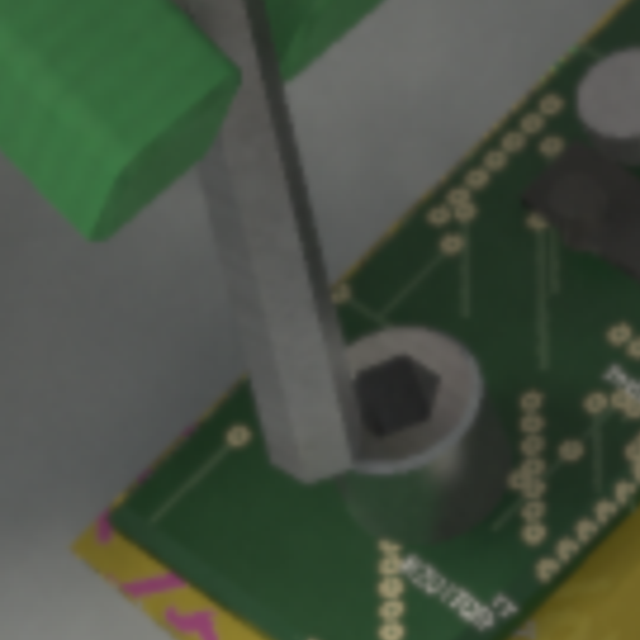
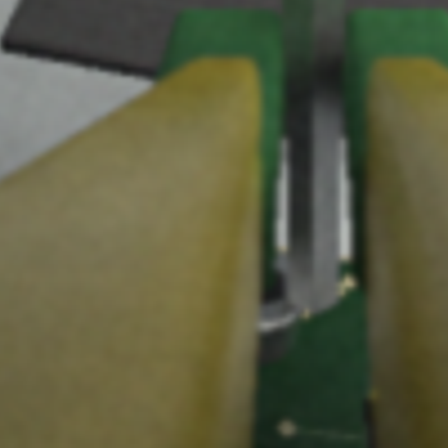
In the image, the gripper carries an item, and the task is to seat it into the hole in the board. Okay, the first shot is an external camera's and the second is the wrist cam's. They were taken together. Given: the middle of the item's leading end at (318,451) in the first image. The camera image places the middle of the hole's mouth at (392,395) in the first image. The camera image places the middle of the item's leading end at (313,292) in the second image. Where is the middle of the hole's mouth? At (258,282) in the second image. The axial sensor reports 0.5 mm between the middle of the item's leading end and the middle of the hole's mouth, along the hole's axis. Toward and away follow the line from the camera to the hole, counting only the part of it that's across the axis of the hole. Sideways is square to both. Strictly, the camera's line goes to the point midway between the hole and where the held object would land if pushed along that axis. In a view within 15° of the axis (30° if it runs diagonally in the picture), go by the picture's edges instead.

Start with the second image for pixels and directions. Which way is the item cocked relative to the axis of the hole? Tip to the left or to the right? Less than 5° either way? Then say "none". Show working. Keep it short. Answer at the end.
Tip at (313,292)
30 mm back along its center line: (313,72)
If it were straight, that would be at (376,77)
The difference has a component of 62.5 px to the left
At about 13.11 px/mm, that's 62.5 / 13.11 = 4.8 mm
Its rear end leans asin(4.8 / 30) = 9° that way, so its tip points to the right
Answer: right

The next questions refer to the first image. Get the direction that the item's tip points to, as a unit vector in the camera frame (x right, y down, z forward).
[0.08, 0.54, 0.83]

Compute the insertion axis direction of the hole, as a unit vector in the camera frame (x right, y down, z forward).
[0.19, 0.43, 0.88]

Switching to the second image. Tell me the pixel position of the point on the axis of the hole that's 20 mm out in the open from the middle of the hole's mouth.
(291,147)

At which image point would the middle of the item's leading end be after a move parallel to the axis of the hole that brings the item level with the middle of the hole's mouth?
(312,295)

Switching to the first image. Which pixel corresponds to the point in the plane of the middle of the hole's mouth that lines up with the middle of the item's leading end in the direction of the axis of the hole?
(321,456)

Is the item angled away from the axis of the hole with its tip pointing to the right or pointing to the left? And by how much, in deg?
8° left

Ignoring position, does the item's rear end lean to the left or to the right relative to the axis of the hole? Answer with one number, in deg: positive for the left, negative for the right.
-8
